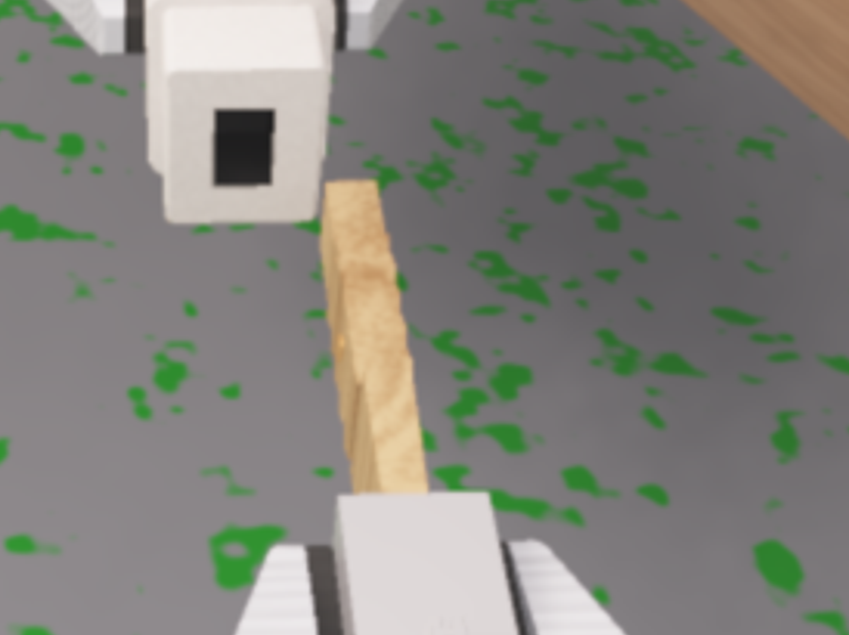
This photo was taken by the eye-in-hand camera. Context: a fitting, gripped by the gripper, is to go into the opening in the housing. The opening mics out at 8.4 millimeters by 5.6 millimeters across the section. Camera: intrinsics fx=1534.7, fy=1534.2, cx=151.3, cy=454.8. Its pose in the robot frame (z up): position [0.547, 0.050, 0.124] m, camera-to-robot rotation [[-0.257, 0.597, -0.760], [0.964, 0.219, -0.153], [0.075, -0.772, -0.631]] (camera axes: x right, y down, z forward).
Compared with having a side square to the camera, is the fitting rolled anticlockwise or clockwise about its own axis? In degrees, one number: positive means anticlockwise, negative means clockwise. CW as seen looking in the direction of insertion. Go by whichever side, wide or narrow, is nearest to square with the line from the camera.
-11
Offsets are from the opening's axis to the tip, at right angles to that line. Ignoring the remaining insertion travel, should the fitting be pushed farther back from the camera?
No.
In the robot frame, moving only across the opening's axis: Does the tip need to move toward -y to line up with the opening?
Yes
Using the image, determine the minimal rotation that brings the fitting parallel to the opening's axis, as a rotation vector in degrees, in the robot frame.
[1, -3, -1]
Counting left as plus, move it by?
8.7 mm
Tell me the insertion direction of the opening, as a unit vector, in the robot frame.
[-0.96, -0.27, 0.11]
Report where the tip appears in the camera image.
[347, 211]
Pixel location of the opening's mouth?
[243, 148]
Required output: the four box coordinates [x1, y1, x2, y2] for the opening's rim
[212, 108, 276, 187]
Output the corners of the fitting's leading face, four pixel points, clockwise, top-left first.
[325, 180], [375, 179], [368, 241], [320, 242]
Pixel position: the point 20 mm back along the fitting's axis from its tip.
[370, 365]
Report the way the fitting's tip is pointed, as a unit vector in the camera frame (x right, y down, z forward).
[-0.01, -0.75, 0.66]
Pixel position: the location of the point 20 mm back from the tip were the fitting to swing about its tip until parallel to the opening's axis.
[370, 356]
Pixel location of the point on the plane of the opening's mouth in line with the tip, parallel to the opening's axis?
[345, 200]
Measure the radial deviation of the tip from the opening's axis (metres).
0.0114
